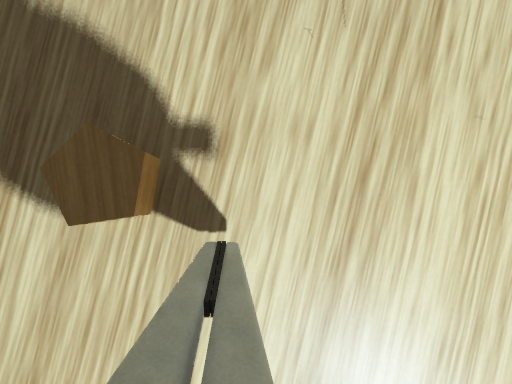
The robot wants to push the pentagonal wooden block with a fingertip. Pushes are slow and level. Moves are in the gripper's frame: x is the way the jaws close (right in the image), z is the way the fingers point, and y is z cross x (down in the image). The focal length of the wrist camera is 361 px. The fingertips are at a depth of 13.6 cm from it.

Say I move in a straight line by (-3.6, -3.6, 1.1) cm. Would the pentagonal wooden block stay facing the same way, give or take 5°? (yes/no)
no

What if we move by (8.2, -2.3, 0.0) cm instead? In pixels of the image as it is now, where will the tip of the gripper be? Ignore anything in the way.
(446, 194)
